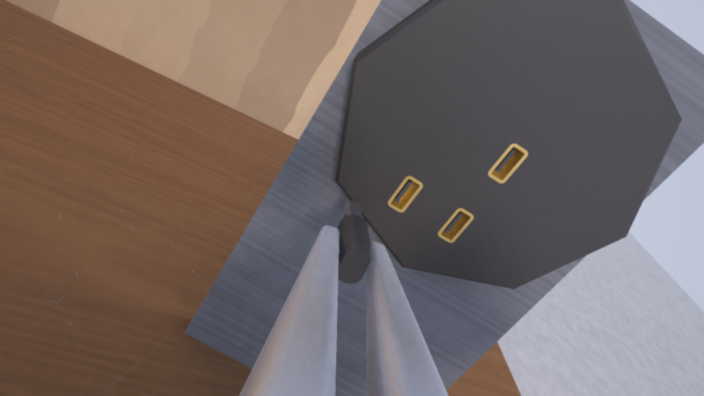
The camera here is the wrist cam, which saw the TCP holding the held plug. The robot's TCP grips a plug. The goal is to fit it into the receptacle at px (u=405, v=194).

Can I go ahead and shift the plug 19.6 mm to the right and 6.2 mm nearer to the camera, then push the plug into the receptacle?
No. Tilt the plug's back end 11 degrees to the left, pivoting on its tip. Roll it 9 degrees clockwise, as seen from its back end. Then make that move, and slide it straight in.

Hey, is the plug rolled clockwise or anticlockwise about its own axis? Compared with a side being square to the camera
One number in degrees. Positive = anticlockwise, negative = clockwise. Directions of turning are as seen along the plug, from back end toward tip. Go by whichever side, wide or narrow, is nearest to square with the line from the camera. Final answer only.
-27

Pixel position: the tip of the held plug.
(347, 214)

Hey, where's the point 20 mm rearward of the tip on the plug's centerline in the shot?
(351, 246)

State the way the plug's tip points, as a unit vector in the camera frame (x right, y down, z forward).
[-0.07, -0.49, 0.87]

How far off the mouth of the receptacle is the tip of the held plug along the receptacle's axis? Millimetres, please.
12.1 mm

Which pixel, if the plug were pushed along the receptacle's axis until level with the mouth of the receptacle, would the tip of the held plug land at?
(351, 200)
